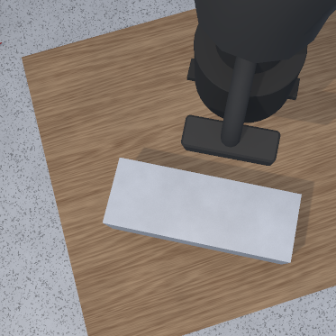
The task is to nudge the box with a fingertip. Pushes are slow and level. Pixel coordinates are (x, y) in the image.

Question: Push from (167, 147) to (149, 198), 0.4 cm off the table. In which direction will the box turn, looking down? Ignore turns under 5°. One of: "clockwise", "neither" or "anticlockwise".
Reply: anticlockwise
